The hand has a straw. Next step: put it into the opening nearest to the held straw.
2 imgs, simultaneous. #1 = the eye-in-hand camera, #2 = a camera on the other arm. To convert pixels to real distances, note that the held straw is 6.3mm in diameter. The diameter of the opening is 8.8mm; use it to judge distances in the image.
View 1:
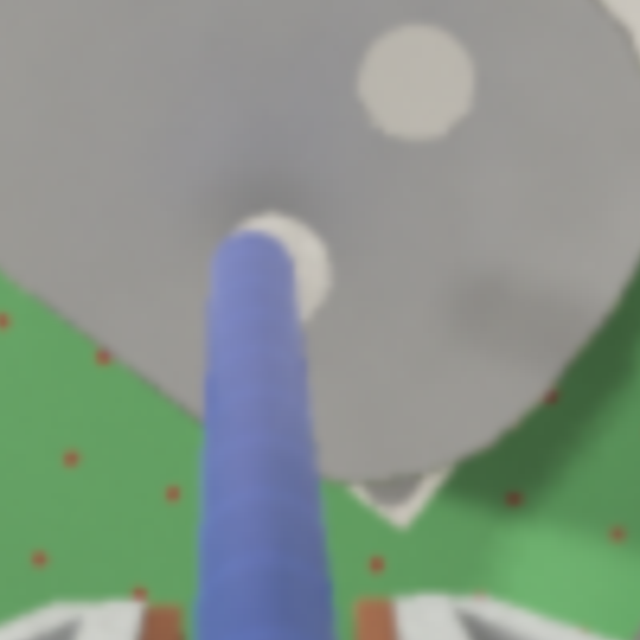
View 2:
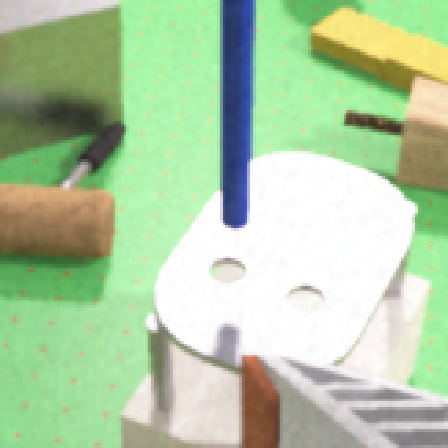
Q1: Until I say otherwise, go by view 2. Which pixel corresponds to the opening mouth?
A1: [227, 270]
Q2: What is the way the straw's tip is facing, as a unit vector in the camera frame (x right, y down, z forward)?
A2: [0.07, 0.57, 0.82]
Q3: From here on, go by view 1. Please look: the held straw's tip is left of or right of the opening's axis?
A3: left
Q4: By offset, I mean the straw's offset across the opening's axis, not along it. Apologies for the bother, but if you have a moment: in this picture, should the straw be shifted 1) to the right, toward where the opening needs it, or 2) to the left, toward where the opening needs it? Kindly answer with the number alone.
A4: 1
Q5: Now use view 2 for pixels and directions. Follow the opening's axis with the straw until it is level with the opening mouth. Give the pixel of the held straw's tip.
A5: [235, 265]
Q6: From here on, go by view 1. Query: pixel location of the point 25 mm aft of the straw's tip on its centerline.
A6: [254, 323]
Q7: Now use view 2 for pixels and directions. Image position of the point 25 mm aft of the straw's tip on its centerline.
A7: [236, 129]
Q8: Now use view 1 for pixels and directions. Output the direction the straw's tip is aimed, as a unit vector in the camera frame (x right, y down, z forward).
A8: [-0.01, -0.28, 0.96]
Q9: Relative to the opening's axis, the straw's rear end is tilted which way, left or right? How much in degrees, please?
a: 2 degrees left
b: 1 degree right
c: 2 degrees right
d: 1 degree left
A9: c
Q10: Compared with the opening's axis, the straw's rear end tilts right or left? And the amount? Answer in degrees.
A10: 2 degrees right
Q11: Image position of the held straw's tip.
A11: [253, 272]
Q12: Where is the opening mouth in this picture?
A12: [272, 272]
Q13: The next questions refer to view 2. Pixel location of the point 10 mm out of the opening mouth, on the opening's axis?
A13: [227, 237]
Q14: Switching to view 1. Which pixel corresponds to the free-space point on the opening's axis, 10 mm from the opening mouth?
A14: [268, 291]
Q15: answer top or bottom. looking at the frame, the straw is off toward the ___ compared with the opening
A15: top
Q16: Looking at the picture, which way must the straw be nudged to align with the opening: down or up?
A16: Down
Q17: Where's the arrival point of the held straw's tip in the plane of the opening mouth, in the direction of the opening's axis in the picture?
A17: [258, 248]
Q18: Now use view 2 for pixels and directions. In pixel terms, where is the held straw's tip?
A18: [235, 219]
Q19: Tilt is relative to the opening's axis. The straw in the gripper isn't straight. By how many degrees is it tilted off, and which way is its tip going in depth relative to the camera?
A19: 2°, tip away from the camera
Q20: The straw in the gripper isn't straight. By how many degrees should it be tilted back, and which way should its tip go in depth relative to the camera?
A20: 2°, tip toward the camera
